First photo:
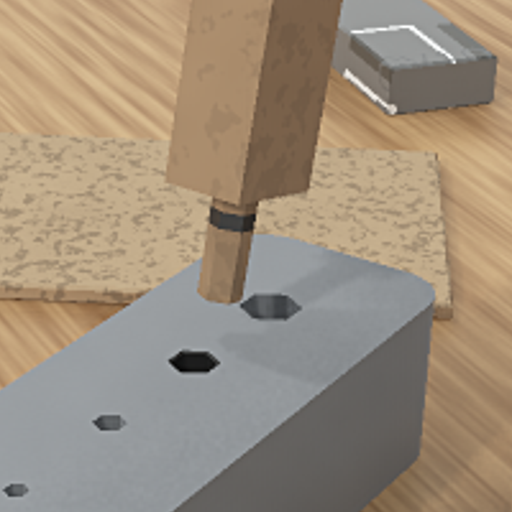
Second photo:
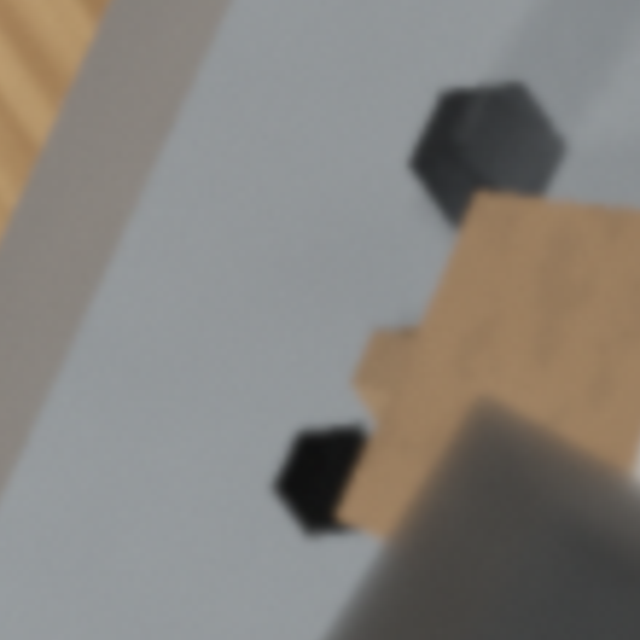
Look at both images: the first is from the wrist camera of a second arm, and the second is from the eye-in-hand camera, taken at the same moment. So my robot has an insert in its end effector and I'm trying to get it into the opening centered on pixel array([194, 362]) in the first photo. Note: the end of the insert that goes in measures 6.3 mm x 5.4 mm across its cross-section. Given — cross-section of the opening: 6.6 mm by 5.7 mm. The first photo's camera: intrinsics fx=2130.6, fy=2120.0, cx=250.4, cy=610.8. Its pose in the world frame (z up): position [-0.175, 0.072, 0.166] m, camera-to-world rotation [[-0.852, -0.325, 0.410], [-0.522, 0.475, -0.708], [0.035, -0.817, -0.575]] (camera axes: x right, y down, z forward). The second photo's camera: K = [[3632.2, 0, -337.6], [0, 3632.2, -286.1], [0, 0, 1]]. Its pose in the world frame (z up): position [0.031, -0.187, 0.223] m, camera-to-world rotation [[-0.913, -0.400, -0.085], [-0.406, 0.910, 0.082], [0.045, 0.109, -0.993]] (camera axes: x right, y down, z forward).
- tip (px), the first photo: (219, 297)
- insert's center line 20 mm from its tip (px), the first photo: (242, 155)
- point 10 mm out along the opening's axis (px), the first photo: (195, 296)
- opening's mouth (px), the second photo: (334, 480)
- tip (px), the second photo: (402, 377)
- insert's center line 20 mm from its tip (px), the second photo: (545, 413)
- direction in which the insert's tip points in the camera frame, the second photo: [-0.15, 0.09, 0.98]
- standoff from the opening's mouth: 6 mm
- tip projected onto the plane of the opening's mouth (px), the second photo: (375, 345)
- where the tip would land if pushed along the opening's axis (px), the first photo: (218, 337)
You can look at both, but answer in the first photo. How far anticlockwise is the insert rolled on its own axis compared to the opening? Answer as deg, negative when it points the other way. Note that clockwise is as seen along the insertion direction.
-2.7
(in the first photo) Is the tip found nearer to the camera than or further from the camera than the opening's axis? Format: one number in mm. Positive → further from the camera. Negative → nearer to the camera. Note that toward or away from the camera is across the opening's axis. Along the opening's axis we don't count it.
+7
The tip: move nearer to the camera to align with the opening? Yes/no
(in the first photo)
yes
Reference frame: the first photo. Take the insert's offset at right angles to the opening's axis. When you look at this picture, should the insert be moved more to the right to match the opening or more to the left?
left
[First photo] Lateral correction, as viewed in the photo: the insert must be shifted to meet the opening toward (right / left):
Left
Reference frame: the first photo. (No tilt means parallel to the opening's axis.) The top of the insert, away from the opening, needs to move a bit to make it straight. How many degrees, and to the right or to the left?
7.4° to the left
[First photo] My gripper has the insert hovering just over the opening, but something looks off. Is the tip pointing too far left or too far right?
Too far left.
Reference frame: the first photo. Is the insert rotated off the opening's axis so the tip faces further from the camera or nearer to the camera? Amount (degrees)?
10.7 degrees nearer
